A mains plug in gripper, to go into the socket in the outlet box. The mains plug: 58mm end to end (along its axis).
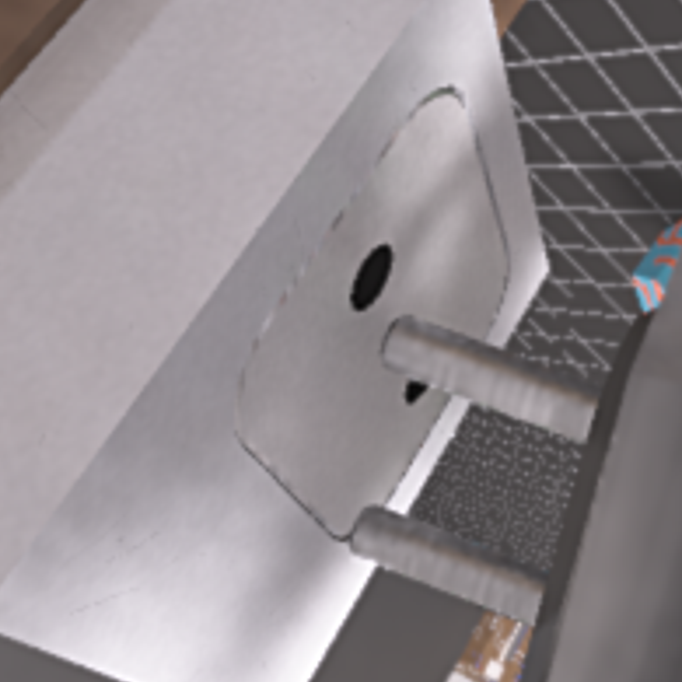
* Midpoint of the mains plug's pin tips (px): [373, 437]
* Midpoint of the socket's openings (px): [399, 331]
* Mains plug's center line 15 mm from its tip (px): [552, 505]
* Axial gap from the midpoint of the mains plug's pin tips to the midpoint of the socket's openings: 2.8 mm
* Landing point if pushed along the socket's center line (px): [343, 423]
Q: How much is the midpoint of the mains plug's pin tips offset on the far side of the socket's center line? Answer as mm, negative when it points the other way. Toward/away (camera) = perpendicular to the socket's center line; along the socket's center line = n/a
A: -1.6
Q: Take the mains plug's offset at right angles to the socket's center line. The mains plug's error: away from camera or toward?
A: Toward the camera.
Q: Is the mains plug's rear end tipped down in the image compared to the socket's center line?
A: No
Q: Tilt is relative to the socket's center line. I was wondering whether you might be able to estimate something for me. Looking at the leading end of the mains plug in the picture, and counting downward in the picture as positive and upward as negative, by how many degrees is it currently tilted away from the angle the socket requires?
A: +4°
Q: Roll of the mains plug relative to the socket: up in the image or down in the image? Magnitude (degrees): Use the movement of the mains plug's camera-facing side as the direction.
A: Up, 35°
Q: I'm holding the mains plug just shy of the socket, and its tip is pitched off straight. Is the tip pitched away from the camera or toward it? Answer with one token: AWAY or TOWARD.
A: TOWARD
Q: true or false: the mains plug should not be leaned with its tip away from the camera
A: false
